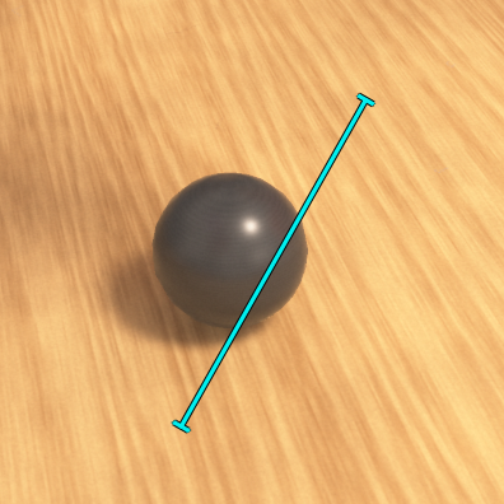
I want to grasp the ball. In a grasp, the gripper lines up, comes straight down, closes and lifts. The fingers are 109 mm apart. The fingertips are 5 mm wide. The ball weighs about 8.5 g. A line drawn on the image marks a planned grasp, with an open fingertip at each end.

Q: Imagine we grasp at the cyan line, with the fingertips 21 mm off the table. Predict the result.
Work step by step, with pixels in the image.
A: Open fingertips: (181, 426) and (365, 99)
Way in: clear.
The fingers overlap it by 5 mm from their tips.
They meet a corner or a slope.
That's too steep for friction to hold.
Answer: It slips out as the fingers close.
